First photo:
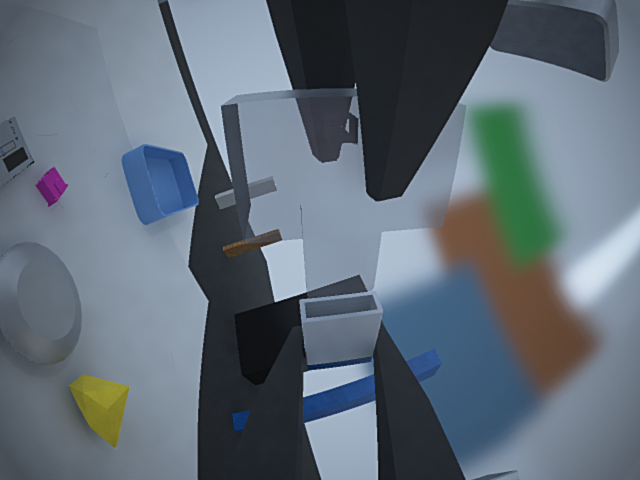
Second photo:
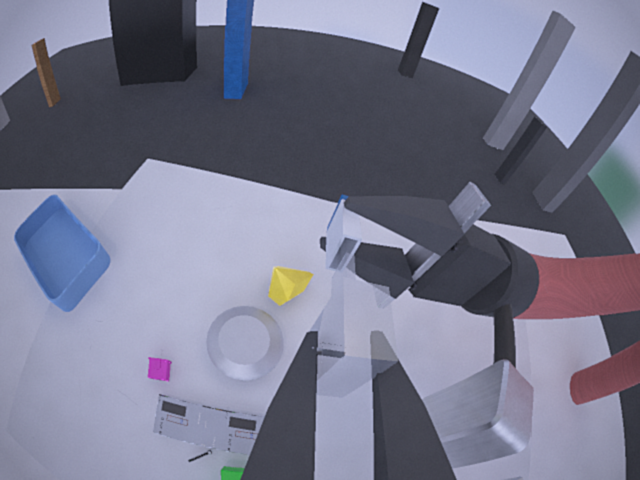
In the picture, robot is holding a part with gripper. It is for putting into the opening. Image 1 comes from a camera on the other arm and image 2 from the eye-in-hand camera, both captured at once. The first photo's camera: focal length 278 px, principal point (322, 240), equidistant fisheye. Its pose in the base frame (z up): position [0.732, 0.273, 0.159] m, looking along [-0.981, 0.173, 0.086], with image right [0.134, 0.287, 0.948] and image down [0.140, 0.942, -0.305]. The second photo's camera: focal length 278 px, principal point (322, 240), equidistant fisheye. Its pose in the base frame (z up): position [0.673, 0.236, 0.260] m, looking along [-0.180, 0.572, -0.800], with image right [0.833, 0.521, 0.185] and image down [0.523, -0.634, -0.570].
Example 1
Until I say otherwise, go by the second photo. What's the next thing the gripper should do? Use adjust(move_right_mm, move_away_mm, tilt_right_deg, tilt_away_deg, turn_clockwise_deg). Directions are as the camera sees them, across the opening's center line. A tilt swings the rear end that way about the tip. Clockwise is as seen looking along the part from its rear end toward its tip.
adjust(0.3, -0.3, 0, 0, 0)
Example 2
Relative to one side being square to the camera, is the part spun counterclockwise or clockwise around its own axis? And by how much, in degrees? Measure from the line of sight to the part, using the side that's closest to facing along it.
22° clockwise
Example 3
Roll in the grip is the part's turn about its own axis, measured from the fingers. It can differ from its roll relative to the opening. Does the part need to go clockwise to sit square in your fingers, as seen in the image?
No
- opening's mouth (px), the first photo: (340, 306)
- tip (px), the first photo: (339, 290)
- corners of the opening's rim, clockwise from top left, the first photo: (304, 302), (372, 294), (377, 309), (306, 318)
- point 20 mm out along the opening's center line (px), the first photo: (343, 248)
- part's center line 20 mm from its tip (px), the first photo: (342, 224)
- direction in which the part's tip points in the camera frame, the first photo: [0.01, 0.81, 0.59]
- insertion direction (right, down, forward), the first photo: [0.02, 0.81, 0.59]
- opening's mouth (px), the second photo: (342, 254)
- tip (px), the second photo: (342, 266)
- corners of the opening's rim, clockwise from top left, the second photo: (345, 237), (358, 240), (340, 270), (328, 267)
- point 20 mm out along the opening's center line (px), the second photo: (343, 293)
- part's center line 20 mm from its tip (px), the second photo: (342, 308)
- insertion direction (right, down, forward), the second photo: [0.03, -0.69, 0.72]
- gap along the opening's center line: 6.3 mm
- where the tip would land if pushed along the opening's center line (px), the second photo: (342, 255)
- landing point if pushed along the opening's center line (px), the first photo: (339, 305)
